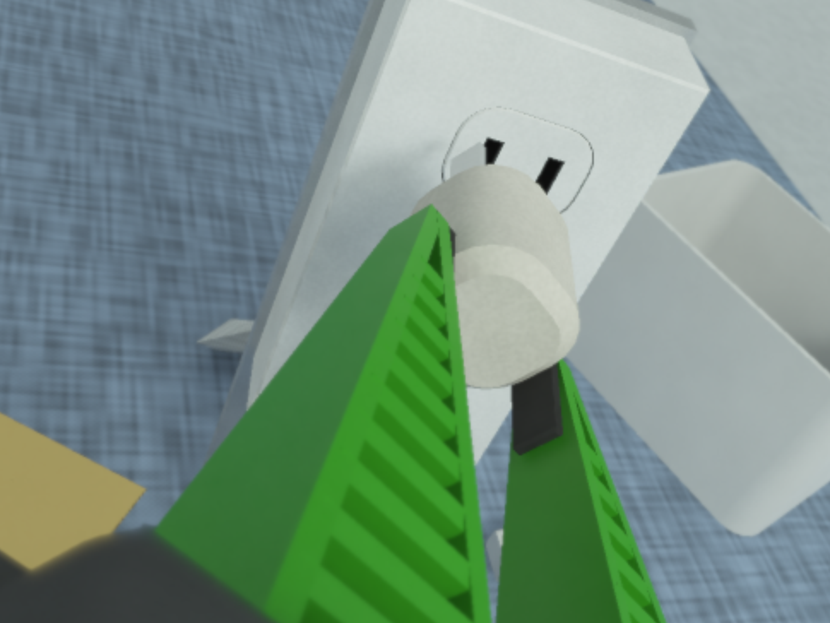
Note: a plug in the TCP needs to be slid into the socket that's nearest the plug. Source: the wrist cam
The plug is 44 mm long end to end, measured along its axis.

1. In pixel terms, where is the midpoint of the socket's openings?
[517, 167]
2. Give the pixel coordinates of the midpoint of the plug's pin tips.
[488, 178]
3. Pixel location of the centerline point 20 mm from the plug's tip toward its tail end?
[488, 240]
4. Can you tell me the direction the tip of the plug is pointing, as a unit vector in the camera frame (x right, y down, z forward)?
[0.00, -0.60, 0.80]
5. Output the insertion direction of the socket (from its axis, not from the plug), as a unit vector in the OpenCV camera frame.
[-0.08, -0.67, 0.74]
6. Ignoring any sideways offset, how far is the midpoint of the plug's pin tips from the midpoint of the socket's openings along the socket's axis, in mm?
11 mm
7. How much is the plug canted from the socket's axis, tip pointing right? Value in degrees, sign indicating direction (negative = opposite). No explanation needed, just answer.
4
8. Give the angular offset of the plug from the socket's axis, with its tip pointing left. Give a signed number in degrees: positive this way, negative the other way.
-4
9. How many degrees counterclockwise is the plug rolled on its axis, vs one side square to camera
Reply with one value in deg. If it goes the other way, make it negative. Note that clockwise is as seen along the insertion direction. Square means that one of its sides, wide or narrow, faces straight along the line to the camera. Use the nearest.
34
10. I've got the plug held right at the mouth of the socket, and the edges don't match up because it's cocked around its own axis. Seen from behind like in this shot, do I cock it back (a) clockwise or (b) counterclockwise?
b
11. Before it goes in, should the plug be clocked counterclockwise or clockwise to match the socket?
counterclockwise
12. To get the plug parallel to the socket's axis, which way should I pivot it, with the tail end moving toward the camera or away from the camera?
away
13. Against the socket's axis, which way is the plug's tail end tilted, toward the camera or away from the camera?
toward
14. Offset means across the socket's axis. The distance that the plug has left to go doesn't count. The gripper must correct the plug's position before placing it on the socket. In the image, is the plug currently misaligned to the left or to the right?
To the left
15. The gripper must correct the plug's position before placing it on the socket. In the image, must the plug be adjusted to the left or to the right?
To the right
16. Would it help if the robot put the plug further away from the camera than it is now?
Yes
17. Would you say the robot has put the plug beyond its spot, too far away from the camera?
No
